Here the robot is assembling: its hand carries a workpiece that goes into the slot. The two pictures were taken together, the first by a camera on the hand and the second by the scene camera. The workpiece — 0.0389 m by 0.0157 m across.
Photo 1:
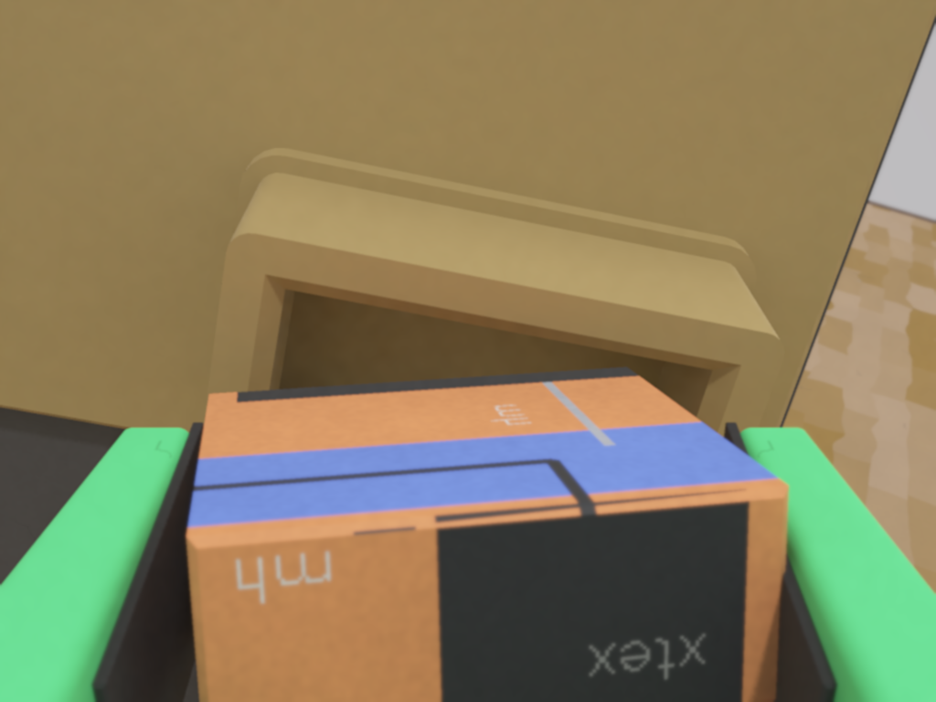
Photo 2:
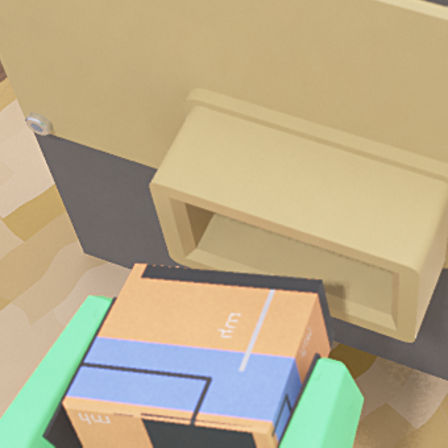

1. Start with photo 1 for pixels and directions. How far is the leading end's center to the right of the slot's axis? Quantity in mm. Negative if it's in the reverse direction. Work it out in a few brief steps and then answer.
Leading end at (426, 459), slot at (480, 429)
Gap along the axis ≈ 10.8 mm
Pushed straight in, it lands at (427, 405)
Its miss has a component of 52.8 px left
Scale that way ≈ 9.67 px/mm
Offset = 52.8 / 9.67 = 5.5 mm
=> -5.5
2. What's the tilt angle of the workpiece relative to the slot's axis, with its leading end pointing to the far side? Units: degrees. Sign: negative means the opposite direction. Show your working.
Leading end at (426, 459)
30 mm back along its center line: (488, 592)
If it were straight, that would be at (418, 679)
The difference has a component of 74.9 px to the near side
At about 11.4 px/mm, that's 74.9 / 11.4 = 6.6 mm
Its rear end leans asin(6.6 / 30) = 13° that way, so its leading end points to the far side
=> 13
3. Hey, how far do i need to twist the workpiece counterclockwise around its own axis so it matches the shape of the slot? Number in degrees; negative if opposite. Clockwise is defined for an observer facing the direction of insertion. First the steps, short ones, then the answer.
Across its leading end, its midline runs from (222, 474) to (618, 444)
Matched to the slot, that would run from (223, 433) to (613, 483)
So it's rolled about 12° counterclockwise
=> -12
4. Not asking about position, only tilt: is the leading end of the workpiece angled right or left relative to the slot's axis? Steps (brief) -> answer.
Leading end at (426, 459)
30 mm back along its center line: (488, 592)
If it were straight, that would be at (418, 679)
The difference has a component of 70.6 px right
At about 14.34 px/mm, that's 70.6 / 14.34 = 4.9 mm
Its rear end leans asin(4.9 / 30) = 9° that way, so its leading end points left
=> Left
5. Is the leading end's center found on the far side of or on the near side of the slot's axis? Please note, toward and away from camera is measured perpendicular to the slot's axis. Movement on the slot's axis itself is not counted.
Near side
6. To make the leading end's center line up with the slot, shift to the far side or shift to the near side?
Far side
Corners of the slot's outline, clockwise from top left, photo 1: (282, 296), (716, 378), (658, 548), (253, 479)
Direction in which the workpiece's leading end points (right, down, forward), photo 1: [-0.18, -0.21, 0.96]
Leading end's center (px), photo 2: (235, 296)
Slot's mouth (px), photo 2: (285, 265)
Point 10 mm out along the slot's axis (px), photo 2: (265, 307)
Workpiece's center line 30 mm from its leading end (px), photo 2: (183, 420)
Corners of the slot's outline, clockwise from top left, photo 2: (178, 205), (389, 275), (387, 323), (192, 256)
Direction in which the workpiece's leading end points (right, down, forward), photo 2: [0.25, -0.64, 0.73]
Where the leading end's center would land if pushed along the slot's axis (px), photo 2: (257, 251)
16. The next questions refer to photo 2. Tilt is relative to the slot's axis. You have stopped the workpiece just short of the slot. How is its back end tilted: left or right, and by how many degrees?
Right, 2°
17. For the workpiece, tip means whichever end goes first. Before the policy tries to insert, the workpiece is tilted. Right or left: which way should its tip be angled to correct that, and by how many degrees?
Right, 2 degrees
